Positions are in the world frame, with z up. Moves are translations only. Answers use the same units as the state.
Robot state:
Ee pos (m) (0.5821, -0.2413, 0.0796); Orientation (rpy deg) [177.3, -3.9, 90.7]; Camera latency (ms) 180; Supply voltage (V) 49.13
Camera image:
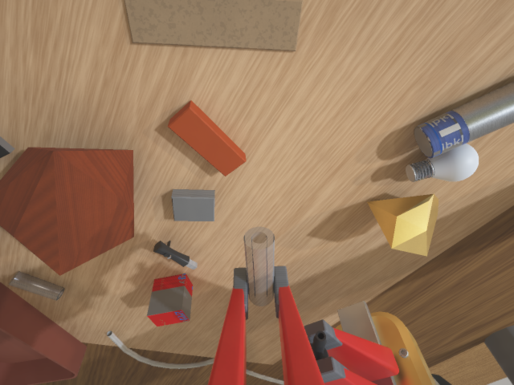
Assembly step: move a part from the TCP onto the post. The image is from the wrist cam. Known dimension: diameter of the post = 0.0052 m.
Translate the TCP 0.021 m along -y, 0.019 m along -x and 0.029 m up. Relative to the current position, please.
(-0.0190, -0.0210, 0.0290)

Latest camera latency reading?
180 ms
